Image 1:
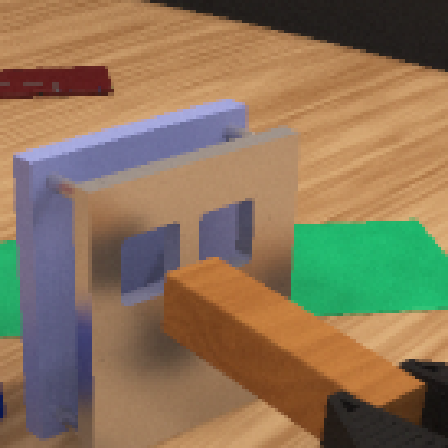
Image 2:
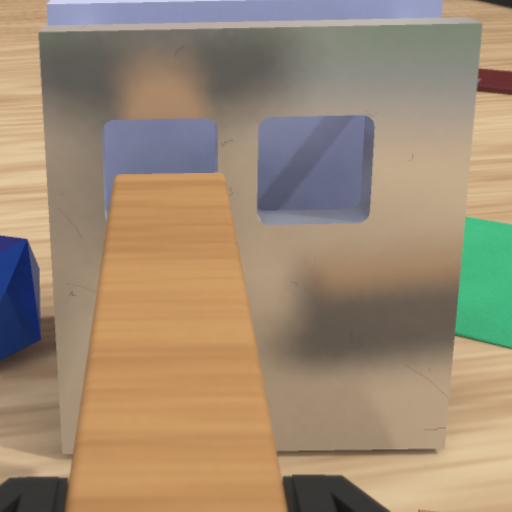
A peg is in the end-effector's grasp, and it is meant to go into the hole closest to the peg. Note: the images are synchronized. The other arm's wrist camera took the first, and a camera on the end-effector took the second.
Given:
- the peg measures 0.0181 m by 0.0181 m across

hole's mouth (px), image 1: [151, 264]
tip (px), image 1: [189, 294]
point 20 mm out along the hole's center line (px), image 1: [199, 290]
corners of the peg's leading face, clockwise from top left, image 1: [164, 273], [217, 255], [213, 314], [162, 333]
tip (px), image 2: [170, 224]
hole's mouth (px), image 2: [160, 173]
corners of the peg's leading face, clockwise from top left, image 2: [113, 174], [225, 172], [225, 272], [117, 274]
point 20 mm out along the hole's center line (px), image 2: [162, 217]
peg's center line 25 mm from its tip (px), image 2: [171, 307]
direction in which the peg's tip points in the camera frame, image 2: [0.02, -0.31, 0.95]
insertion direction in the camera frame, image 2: [0.01, -0.26, 0.96]
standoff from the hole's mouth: 14.7 mm
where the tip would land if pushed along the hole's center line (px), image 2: [168, 192]
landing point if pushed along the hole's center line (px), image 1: [155, 275]
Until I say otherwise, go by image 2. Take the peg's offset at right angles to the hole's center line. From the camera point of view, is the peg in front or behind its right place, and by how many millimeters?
Behind, 3.6 mm
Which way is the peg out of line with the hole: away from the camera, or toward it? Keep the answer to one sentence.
It is out of line away from the camera.
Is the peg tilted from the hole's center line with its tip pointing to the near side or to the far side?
near side
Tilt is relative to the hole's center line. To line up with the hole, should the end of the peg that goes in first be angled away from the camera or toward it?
away
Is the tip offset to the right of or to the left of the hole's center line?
right
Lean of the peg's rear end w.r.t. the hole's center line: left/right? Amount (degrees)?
1 degree left
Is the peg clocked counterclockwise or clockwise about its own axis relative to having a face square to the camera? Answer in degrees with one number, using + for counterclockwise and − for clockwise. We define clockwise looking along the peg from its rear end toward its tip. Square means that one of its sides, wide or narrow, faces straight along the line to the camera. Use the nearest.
0
